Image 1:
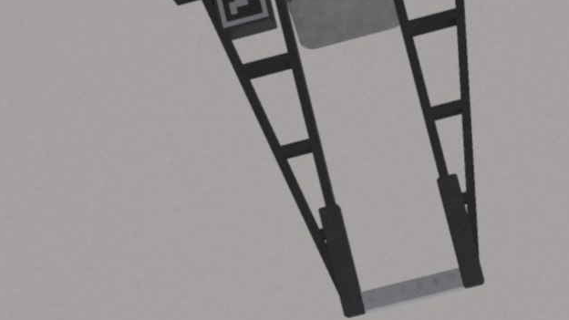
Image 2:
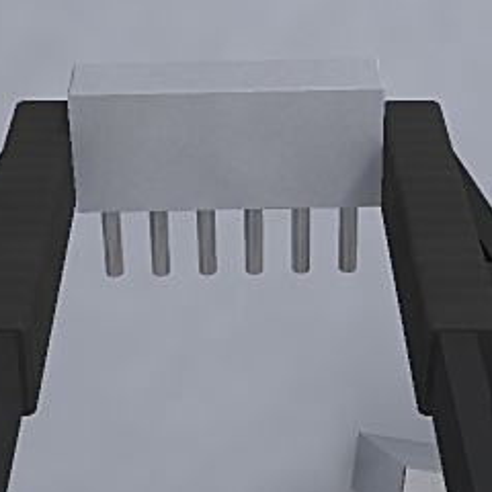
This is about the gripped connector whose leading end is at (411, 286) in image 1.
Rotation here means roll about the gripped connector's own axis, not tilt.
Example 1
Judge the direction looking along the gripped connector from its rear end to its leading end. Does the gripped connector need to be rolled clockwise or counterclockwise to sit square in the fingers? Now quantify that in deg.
0°
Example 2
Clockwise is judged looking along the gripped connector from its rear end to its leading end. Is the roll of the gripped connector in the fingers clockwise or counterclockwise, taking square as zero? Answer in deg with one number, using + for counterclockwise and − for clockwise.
0
